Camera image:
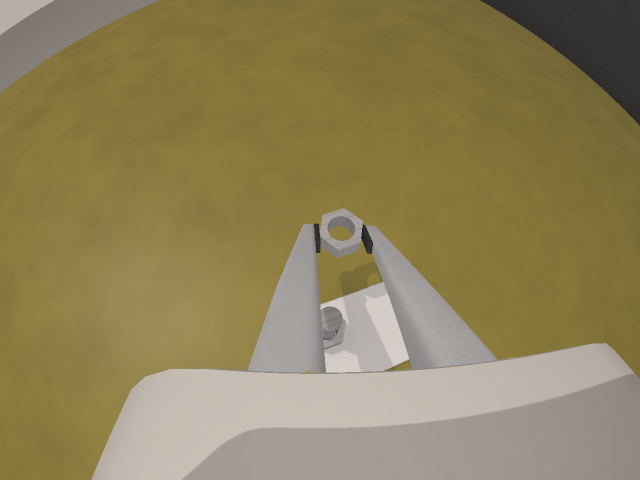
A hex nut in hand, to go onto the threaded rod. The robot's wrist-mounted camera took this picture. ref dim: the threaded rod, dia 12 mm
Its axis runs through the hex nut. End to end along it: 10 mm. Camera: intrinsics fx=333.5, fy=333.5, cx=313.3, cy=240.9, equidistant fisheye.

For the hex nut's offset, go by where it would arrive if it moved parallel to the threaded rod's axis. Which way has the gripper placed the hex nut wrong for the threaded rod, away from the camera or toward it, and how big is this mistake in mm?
Away from the camera, 39 mm.
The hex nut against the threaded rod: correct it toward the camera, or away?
toward the camera
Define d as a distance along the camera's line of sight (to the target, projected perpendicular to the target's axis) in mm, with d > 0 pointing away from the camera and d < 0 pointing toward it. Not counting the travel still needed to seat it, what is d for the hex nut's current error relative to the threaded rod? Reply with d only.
39
